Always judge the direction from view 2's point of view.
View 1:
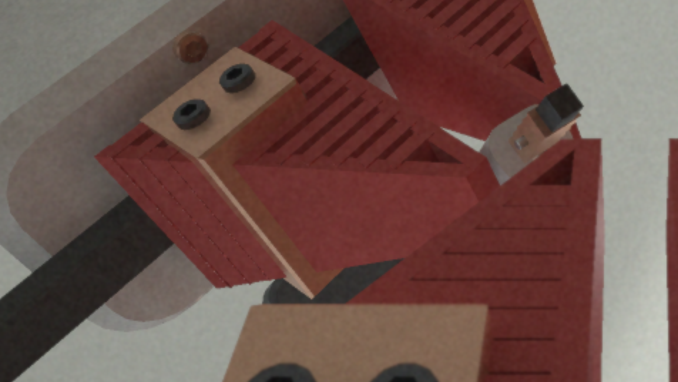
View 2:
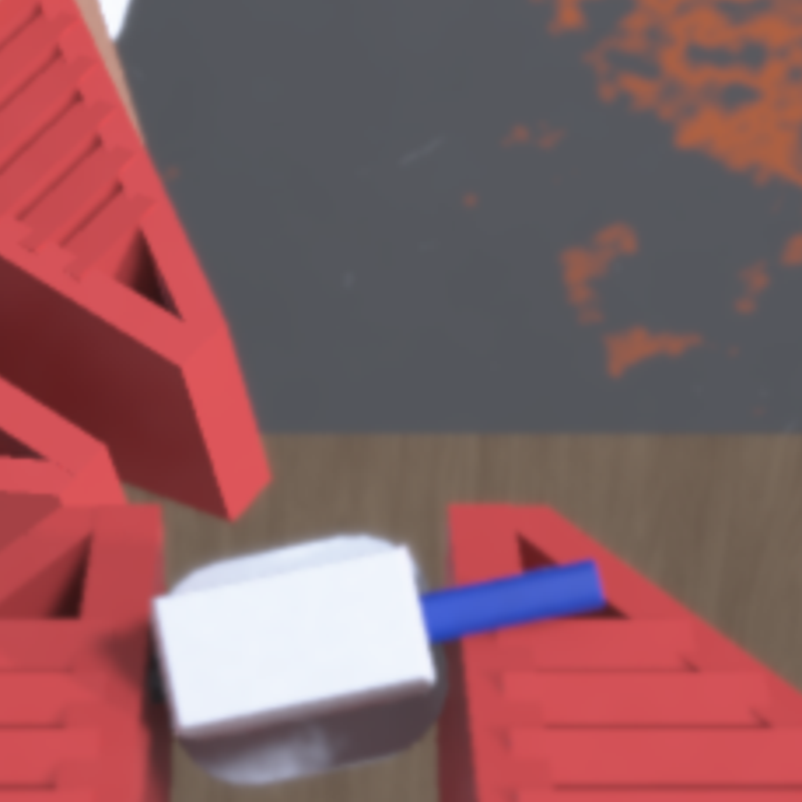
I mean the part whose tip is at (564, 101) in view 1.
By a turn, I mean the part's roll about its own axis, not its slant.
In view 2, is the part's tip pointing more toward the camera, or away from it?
Away
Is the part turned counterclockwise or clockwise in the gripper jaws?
Counterclockwise
